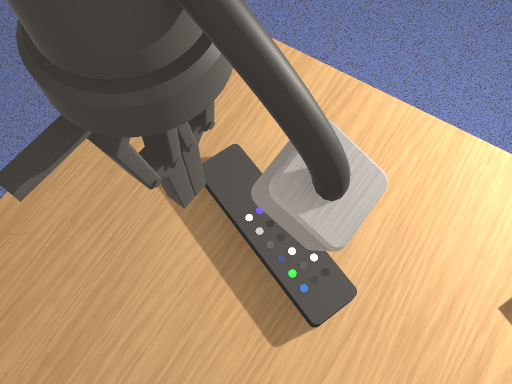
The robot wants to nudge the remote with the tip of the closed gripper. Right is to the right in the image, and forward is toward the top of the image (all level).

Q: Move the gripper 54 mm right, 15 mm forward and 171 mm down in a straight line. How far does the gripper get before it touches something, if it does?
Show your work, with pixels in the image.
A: Path of the gripper's tip: (186, 190) to (271, 248)
Height above the table: 169 mm to -2 mm
After 157 mm, a finger hits the remote at (258, 238).
Answer: About 157 mm
